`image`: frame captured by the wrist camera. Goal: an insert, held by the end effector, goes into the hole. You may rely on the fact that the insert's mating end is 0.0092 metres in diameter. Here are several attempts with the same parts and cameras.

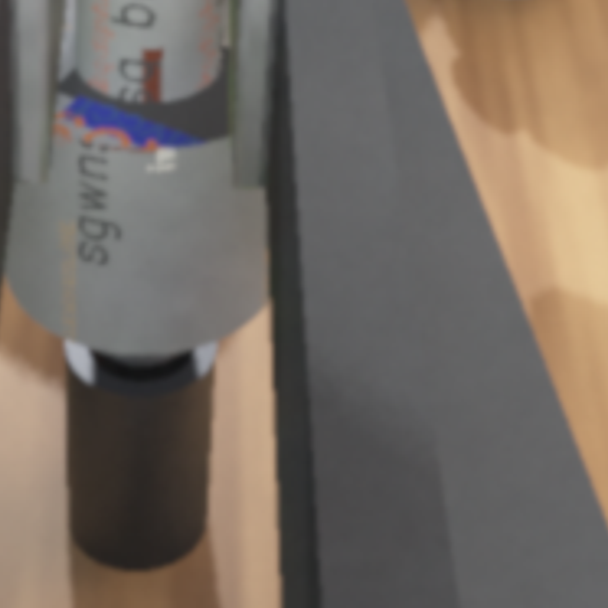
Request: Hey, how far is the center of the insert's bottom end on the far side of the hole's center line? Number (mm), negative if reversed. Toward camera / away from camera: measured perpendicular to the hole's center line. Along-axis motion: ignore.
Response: 0.1

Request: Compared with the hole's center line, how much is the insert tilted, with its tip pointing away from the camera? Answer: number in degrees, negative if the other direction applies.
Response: 0

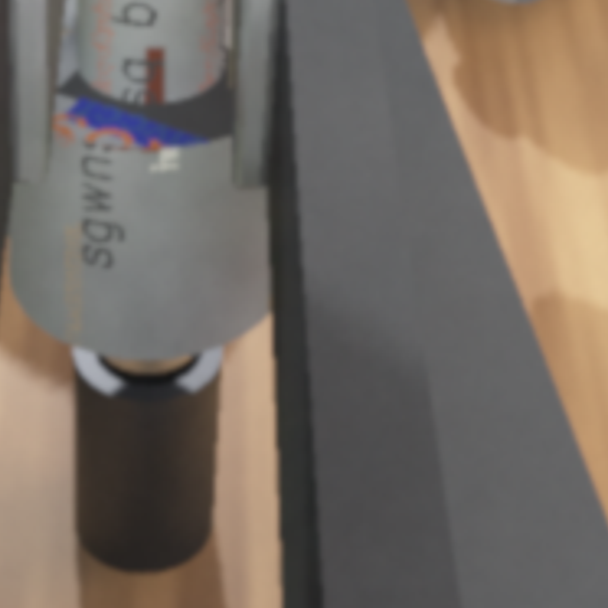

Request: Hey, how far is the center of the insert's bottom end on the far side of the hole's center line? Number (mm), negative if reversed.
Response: -2.4

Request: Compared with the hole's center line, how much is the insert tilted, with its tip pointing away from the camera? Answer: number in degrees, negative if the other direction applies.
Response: -1

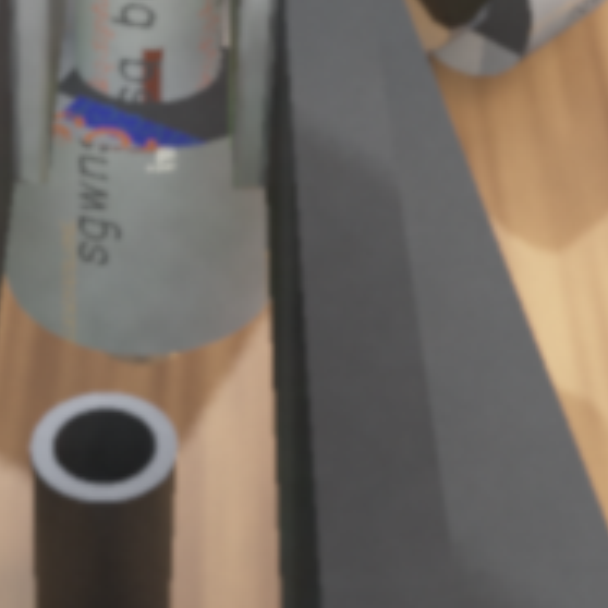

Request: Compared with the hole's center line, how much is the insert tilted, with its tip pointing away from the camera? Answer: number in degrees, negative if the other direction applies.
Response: 0

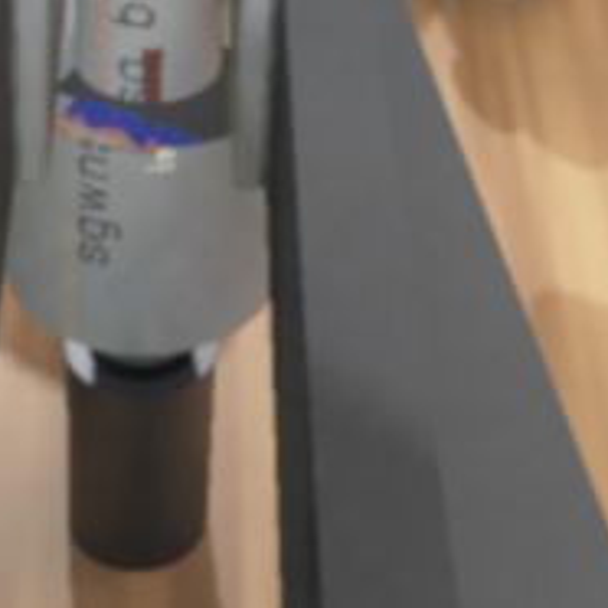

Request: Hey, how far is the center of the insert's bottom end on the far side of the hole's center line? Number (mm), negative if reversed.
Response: 0.0

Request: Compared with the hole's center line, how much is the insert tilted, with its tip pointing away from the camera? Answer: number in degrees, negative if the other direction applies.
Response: 0

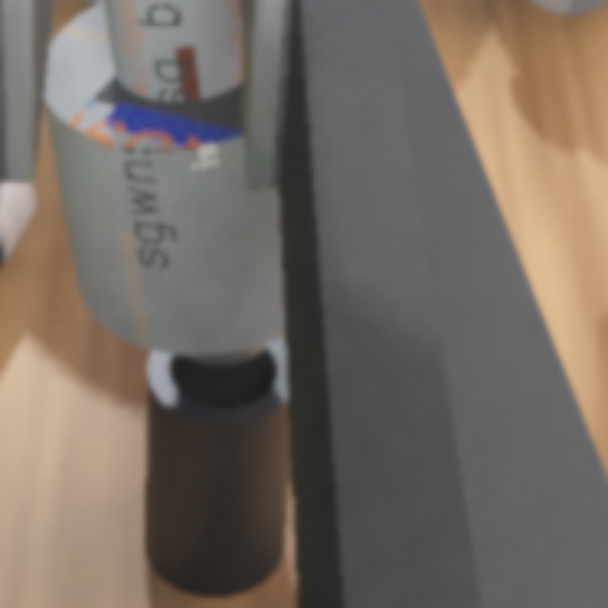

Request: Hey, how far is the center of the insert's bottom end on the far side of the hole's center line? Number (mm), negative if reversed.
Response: 1.7

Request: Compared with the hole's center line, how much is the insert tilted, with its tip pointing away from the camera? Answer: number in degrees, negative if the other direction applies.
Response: 0

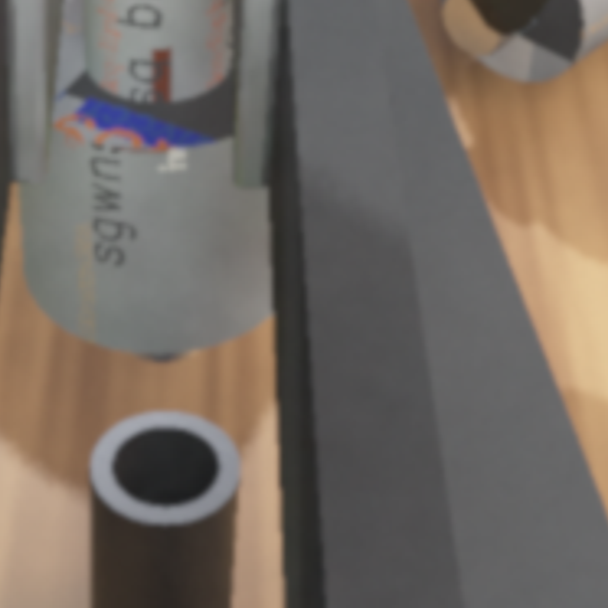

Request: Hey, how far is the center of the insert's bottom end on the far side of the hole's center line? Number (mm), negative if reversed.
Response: 5.3

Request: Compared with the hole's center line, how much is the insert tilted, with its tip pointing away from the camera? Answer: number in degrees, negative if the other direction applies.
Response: 0

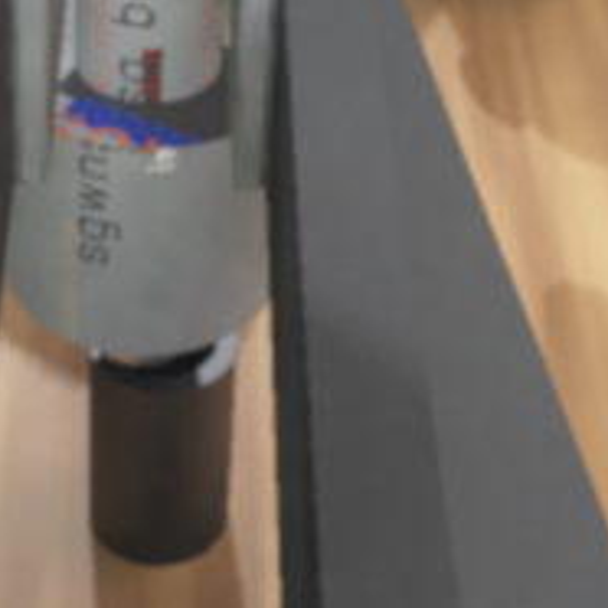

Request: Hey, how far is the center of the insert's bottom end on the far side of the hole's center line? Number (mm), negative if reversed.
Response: -0.8

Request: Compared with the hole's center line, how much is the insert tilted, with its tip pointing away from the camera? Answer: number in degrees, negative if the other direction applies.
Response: 0

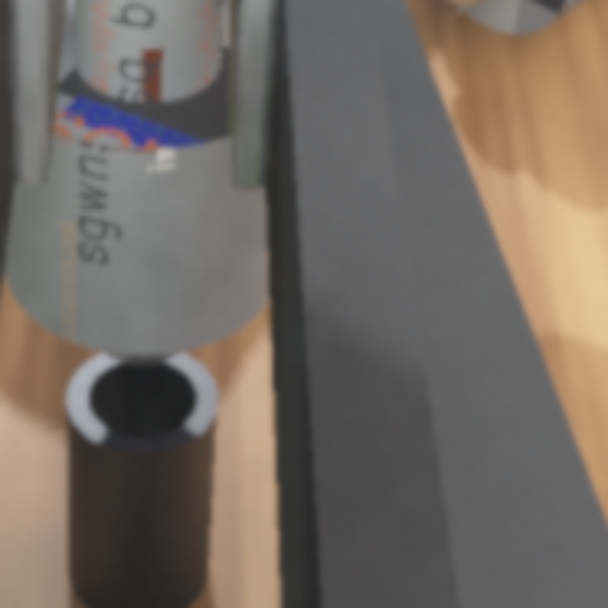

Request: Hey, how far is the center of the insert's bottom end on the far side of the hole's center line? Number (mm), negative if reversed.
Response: 2.6

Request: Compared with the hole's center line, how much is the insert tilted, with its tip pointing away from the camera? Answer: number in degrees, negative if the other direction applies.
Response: 0
